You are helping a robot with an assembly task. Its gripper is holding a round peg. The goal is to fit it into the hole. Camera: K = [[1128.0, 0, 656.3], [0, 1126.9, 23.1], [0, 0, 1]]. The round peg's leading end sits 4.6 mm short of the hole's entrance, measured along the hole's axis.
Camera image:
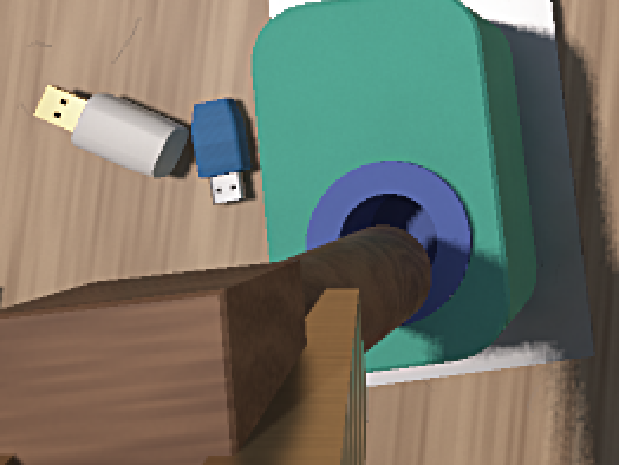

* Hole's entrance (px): (387, 243)
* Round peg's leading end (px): (381, 276)
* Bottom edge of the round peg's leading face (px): (380, 326)
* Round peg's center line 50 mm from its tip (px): (297, 323)
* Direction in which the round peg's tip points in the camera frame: [0.01, 0.08, 1.00]
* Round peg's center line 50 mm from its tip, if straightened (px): (300, 314)
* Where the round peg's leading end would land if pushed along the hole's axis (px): (387, 273)

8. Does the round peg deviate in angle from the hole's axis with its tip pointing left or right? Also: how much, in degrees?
Right, 1°

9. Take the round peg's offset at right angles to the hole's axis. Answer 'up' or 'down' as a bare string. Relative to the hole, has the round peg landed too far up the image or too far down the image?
down

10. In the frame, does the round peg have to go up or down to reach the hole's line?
It has to go up in the frame.

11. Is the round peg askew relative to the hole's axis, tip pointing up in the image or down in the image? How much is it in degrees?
Up, 2°
